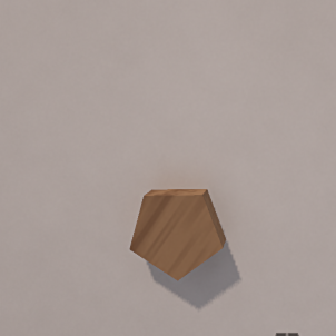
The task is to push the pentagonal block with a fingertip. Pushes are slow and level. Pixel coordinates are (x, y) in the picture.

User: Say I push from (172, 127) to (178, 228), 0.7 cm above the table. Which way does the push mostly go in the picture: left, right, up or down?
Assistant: down

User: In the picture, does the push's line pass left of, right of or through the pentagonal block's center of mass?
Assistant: Through it

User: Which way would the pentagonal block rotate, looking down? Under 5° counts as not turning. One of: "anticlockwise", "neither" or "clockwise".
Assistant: neither
